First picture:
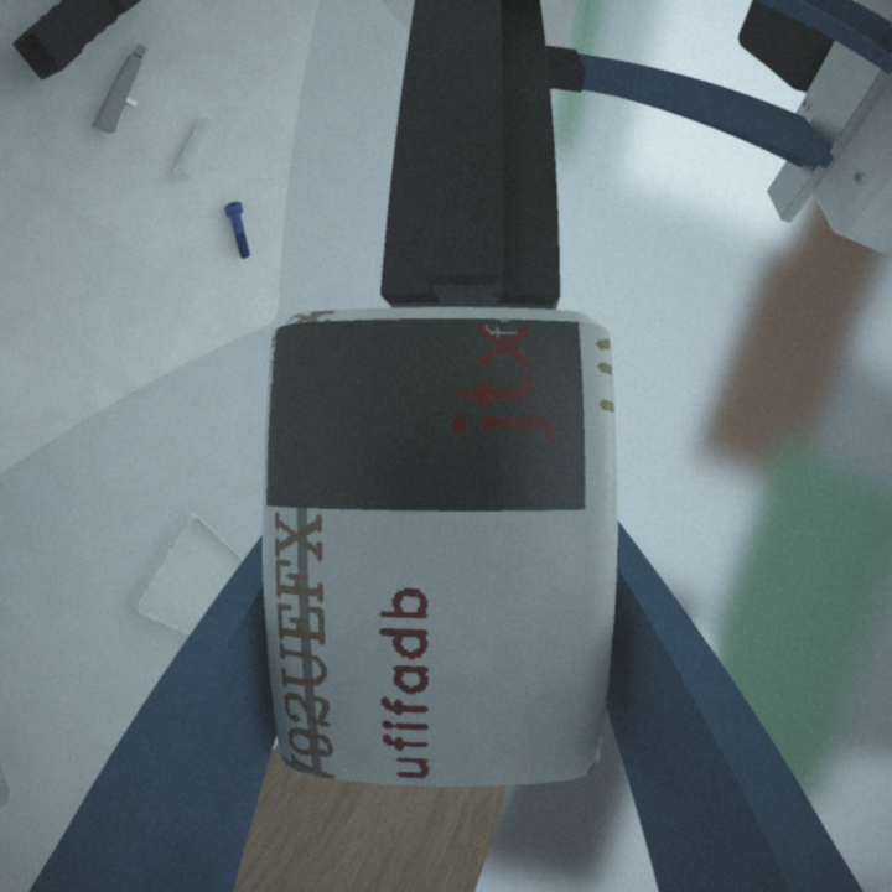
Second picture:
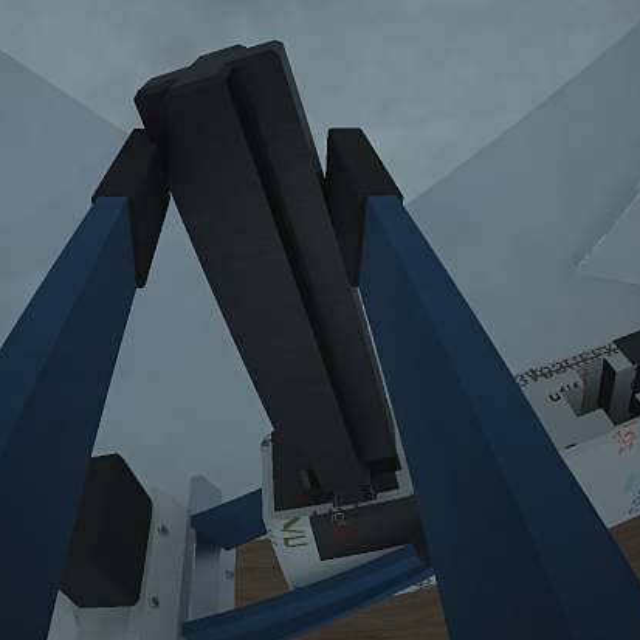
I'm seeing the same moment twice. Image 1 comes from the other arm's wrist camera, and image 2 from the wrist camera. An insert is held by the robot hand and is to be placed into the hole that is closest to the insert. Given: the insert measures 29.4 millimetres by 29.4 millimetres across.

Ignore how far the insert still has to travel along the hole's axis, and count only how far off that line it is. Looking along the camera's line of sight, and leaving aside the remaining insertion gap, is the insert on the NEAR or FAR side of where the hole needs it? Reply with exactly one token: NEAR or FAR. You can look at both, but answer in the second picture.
NEAR

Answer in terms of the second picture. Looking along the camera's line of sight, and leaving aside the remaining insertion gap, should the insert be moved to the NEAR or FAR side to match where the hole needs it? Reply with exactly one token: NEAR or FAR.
FAR

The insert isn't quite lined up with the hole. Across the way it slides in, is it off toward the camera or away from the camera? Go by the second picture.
toward

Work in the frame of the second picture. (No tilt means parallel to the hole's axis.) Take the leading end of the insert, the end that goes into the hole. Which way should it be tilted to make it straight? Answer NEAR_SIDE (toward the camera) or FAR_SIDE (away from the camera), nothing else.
NEAR_SIDE

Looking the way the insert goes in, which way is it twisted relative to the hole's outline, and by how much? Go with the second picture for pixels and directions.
Clockwise, 8°

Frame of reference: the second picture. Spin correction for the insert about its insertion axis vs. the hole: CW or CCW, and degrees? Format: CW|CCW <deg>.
CCW 8

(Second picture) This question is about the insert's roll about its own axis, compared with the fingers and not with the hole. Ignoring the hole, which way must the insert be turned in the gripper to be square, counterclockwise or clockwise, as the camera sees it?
It must be turned counterclockwise in the gripper.

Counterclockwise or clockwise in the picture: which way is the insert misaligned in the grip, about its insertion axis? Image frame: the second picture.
clockwise

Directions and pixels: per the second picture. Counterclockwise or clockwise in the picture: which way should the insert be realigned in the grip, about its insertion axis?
counterclockwise

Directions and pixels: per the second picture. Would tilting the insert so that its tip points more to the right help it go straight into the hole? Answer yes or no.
no

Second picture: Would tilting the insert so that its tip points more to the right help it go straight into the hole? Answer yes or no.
no
